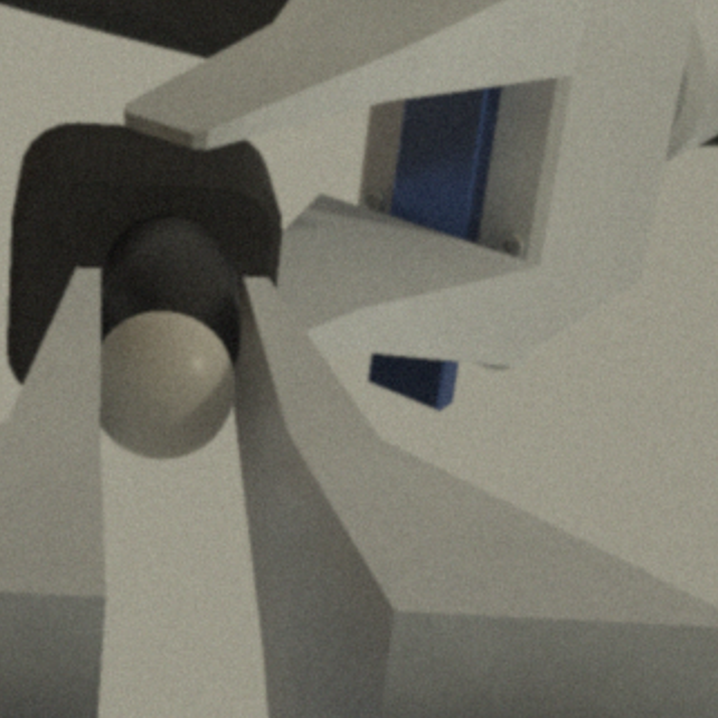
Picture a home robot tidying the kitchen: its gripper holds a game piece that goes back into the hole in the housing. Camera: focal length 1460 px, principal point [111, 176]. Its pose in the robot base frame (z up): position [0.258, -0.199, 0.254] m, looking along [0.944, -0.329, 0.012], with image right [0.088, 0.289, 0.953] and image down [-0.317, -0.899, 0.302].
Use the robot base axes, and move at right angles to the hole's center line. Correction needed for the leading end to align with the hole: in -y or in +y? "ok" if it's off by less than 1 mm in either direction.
-y

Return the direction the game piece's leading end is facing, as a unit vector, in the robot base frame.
[0.99, -0.13, 0.02]

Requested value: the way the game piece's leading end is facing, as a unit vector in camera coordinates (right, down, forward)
[0.07, -0.20, 0.98]

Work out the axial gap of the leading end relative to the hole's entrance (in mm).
8 mm

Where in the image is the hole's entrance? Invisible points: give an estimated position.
[167, 273]

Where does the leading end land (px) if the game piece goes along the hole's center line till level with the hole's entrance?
[170, 252]

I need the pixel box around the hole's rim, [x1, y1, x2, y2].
[104, 214, 231, 330]

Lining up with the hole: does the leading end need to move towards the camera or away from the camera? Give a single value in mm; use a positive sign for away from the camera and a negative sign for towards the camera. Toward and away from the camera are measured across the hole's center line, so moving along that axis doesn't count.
3

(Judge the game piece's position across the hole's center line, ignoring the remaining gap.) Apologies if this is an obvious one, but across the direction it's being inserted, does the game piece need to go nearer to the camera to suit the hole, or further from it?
further

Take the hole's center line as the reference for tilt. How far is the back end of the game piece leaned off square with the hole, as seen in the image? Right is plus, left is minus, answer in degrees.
-3.1°

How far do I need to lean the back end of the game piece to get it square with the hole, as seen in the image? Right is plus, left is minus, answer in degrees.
3.1°

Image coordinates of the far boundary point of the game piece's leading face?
[177, 336]

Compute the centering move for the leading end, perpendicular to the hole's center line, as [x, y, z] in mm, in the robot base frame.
[0.0, -2.9, 0.5]

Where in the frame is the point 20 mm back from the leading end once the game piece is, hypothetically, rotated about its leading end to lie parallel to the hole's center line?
[180, 356]

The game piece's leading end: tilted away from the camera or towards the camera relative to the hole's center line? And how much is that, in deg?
Away, 9.1°

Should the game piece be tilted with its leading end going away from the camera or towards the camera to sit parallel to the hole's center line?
Towards

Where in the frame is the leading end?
[173, 279]
